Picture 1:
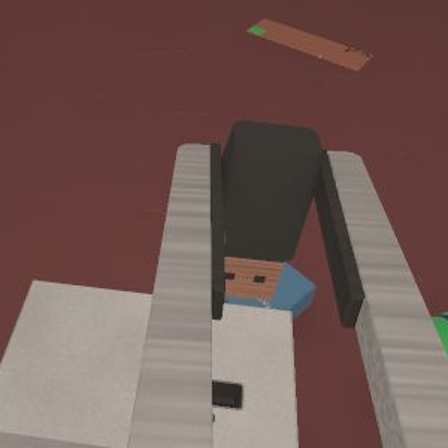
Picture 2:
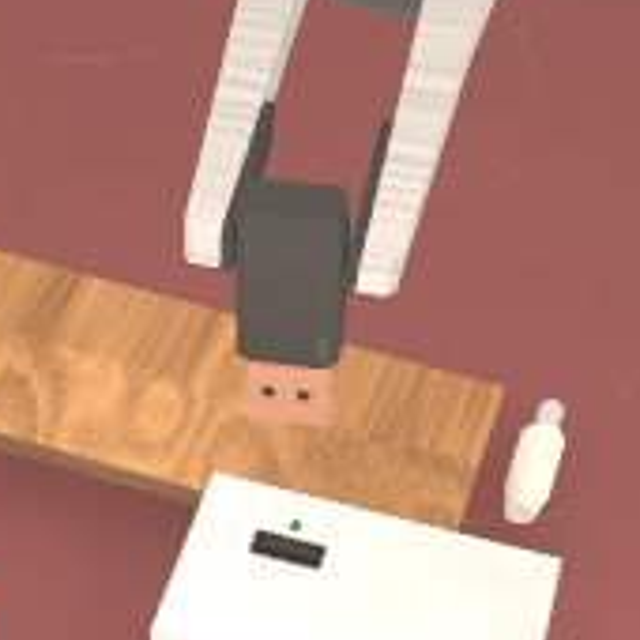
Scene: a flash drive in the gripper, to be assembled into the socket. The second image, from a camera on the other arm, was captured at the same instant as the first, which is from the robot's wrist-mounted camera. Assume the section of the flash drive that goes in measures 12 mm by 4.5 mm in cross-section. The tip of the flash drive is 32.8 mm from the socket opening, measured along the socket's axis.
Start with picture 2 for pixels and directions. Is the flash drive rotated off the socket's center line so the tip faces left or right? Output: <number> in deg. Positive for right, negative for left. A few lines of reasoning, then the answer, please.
Tip at [288, 412]
30 mm back along its center line: [292, 234]
If it were straight, that would be at [310, 237]
The difference has a component of 17.8 px left
At about 7.88 px/mm, that's 17.8 / 7.88 = 2.3 mm
Its upper end leans asin(2.3 / 30) = 4° that way, so its tip points right
Answer: 4
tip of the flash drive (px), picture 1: [238, 287]
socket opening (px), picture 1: [212, 392]
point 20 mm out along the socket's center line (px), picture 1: [218, 335]
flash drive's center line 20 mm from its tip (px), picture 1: [258, 209]
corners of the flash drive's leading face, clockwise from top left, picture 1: [205, 274], [270, 281], [272, 302], [205, 294]
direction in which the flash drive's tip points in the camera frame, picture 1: [-0.10, 0.82, 0.56]
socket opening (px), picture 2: [287, 549]
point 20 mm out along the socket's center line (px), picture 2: [299, 469]
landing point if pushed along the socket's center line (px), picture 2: [271, 551]
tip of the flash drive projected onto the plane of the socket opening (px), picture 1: [224, 388]
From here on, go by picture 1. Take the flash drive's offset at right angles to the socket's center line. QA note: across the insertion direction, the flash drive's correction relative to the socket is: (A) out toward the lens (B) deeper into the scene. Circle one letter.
A
